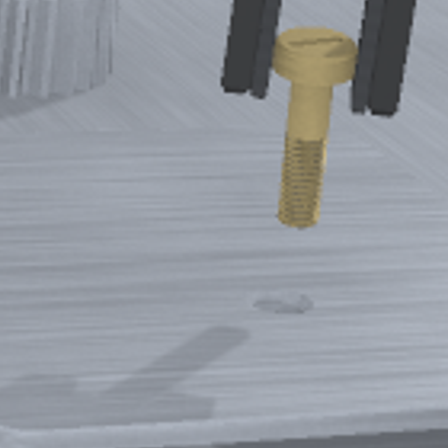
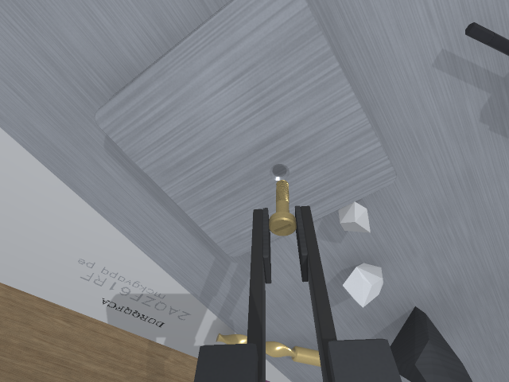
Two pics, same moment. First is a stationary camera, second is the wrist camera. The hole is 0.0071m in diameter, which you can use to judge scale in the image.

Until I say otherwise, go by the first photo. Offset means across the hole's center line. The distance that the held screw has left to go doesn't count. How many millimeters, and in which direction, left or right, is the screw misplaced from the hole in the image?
1.1 mm, right
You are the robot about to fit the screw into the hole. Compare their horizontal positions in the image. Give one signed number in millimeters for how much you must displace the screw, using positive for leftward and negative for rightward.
+1.1 mm
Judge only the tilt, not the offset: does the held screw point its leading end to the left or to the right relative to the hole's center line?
right
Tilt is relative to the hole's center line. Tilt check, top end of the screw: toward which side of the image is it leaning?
Left
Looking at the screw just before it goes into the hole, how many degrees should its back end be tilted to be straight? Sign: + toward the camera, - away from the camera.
-8°
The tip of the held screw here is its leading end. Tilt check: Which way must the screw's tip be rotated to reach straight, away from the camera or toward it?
The tip must be rotated 8° toward the camera.
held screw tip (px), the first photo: [297, 219]
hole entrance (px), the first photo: [278, 300]
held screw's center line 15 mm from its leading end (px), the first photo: [308, 122]
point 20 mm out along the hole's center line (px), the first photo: [297, 166]
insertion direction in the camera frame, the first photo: [-0.10, 0.94, 0.32]
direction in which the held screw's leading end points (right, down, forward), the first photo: [-0.04, 0.90, 0.44]
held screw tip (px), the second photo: [282, 184]
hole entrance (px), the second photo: [279, 172]
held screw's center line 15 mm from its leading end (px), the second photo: [282, 207]
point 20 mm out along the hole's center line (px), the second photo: [280, 196]
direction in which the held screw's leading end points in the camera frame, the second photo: [0.06, -0.69, 0.72]
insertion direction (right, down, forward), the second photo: [0.04, -0.59, 0.81]
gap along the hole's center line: 0.0121 m
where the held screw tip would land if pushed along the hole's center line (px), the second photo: [281, 170]
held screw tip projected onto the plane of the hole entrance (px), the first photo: [286, 299]
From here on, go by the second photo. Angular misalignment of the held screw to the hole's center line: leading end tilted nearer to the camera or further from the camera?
nearer
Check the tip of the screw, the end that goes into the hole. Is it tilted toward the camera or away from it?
Toward the camera
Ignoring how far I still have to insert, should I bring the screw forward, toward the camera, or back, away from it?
I should bring it back.
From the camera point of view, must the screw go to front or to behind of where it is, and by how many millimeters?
To behind, 1.0 mm
